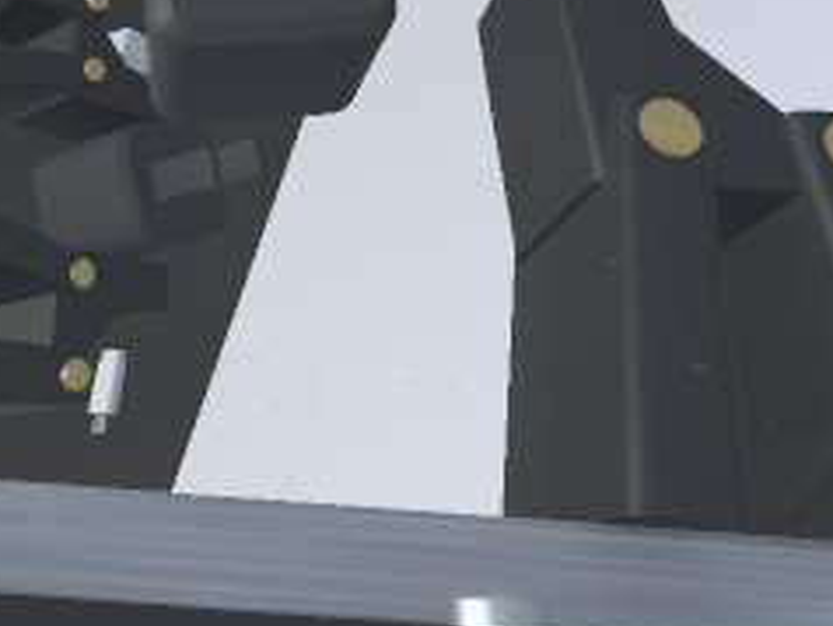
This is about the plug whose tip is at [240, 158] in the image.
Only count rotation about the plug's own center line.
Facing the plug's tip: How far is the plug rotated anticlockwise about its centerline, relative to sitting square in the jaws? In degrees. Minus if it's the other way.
+20
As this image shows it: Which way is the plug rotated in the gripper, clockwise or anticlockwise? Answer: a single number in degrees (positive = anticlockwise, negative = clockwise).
+20
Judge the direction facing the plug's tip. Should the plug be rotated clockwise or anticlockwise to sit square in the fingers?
clockwise
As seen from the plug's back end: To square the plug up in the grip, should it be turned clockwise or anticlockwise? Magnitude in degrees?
20 degrees anticlockwise
